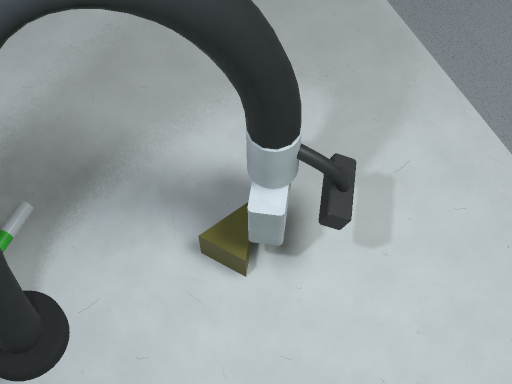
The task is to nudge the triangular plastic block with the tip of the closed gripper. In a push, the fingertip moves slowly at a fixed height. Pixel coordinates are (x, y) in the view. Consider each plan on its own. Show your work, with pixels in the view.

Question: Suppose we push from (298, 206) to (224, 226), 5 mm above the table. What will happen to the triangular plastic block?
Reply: Center of mass: (234, 239)
Looking along the push, its line passes 26 mm right of the center of mass.
Pushing on the right turns it counterclockwise.
Answer: It slides, and turns counterclockwise by about 55° (seen from above).

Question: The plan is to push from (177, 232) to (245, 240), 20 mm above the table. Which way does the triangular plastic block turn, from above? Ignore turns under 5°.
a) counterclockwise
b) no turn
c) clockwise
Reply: Center of mass: (234, 239)
The line of the push goes through the center of mass.
The fingertip meets that side 44° from head-on, so it slides along it, and the force ends up right of the center of mass.
That turns it counterclockwise.
Answer: a

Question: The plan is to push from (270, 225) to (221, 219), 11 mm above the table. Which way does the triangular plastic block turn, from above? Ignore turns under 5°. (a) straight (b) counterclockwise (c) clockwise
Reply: Center of mass: (234, 239)
Looking along the push, its line passes 27 mm right of the center of mass.
Pushing on the right turns it counterclockwise.
Answer: b

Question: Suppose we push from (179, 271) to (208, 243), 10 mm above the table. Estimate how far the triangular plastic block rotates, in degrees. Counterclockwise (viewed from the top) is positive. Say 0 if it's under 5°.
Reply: Center of mass: (234, 239)
Looking along the push, its line passes 20 mm left of the center of mass.
Pushing on the left turns it clockwise.
Answer: -40

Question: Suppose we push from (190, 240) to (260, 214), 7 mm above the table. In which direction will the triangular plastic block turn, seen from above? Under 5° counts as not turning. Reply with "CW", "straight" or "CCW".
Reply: Center of mass: (234, 239)
Looking along the push, its line passes 24 mm left of the center of mass.
Pushing on the left turns it clockwise.
Answer: CW
